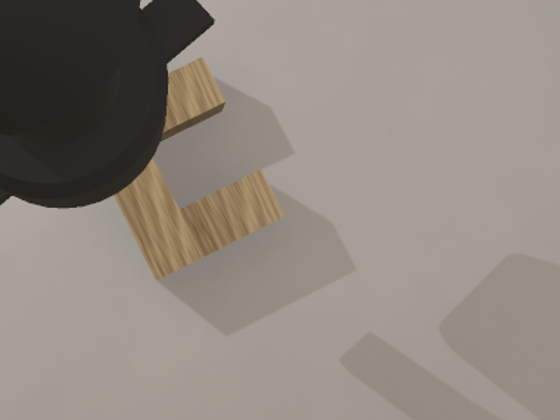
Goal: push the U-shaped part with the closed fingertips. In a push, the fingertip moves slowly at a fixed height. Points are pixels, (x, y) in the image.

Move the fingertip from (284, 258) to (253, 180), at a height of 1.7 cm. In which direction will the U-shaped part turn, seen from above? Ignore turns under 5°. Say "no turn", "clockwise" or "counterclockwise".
counterclockwise
